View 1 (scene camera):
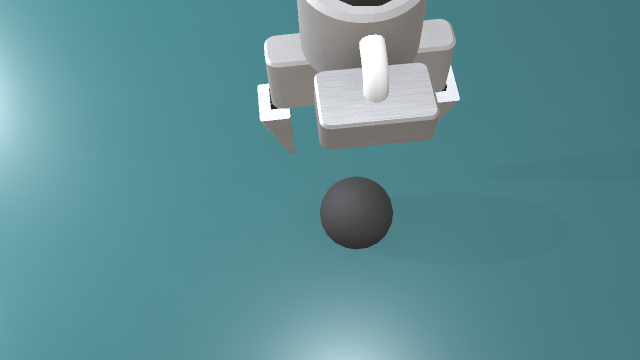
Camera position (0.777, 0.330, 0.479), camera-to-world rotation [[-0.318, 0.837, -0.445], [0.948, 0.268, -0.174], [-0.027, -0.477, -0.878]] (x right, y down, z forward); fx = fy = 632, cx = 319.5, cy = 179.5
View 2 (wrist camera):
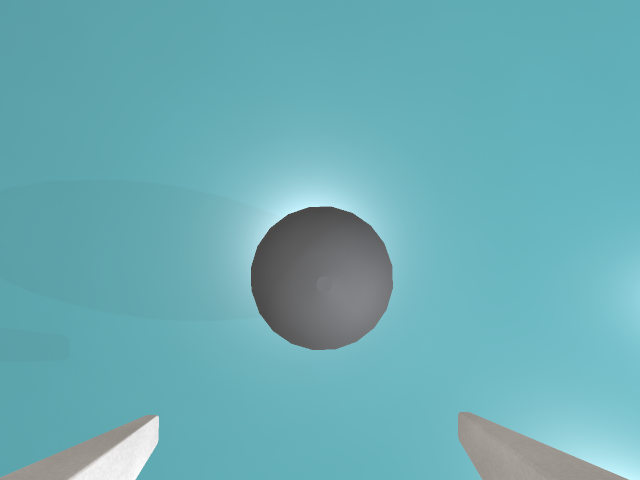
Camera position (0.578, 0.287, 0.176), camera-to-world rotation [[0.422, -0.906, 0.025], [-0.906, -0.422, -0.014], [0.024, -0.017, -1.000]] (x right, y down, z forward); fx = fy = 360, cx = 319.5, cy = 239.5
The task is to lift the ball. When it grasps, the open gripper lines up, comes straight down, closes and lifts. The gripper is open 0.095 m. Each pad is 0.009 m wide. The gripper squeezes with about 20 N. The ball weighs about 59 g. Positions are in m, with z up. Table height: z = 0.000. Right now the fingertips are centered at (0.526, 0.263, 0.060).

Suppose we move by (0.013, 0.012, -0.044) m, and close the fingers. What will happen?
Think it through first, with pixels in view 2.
Open fingertips: (190, 339) and (405, 338)
Their height above the table: 0.016 m
Way in: clear.
The fingers overlap it by 0.028 m from their tips.
They only catch its edge, so the first finger pushes it aside.
Answer: A finger catches its edge, and pushes it aside.
